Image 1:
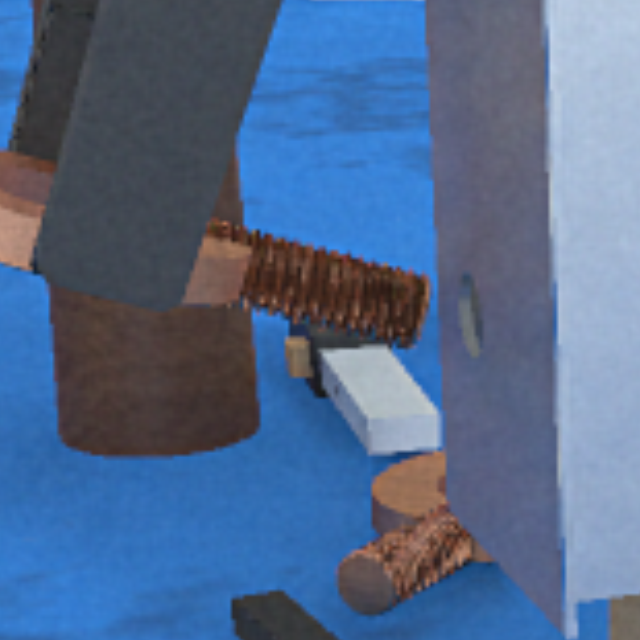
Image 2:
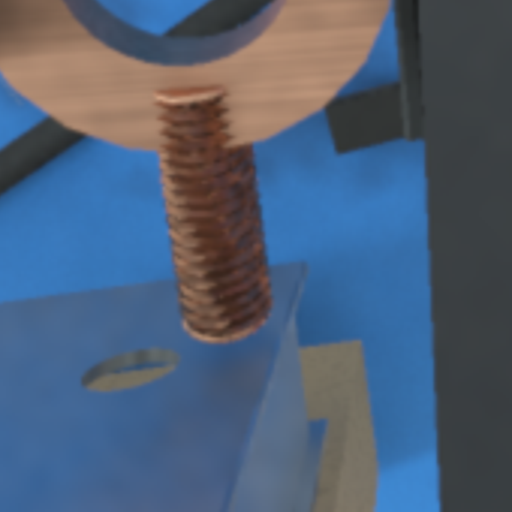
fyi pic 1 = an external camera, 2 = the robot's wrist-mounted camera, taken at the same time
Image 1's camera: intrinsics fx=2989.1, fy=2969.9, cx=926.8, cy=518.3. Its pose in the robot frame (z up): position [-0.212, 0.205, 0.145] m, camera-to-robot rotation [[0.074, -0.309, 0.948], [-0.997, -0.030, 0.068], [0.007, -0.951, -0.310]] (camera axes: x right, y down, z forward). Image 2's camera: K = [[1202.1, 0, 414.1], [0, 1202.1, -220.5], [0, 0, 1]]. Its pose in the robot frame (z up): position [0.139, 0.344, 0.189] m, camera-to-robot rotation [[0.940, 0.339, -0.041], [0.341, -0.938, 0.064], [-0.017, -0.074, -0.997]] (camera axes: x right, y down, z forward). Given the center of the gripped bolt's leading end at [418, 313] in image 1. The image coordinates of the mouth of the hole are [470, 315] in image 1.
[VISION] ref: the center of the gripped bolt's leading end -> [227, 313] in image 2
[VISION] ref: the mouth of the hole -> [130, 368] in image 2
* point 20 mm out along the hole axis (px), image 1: [302, 330]
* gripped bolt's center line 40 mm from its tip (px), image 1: [87, 227]
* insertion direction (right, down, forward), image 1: [0.92, -0.12, 0.38]
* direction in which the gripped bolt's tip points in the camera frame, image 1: [0.89, 0.22, 0.41]
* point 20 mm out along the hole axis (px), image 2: [108, 177]
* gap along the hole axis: 0.004 m
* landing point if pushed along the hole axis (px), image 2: [231, 348]
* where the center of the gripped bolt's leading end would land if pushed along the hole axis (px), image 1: [448, 310]
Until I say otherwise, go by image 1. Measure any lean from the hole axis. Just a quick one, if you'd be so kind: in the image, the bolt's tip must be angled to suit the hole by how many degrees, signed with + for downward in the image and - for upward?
-19.6°
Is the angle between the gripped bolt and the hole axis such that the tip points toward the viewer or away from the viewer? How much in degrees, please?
away, 1.4°
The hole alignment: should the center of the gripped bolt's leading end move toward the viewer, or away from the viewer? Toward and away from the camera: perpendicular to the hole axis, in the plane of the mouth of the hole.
toward
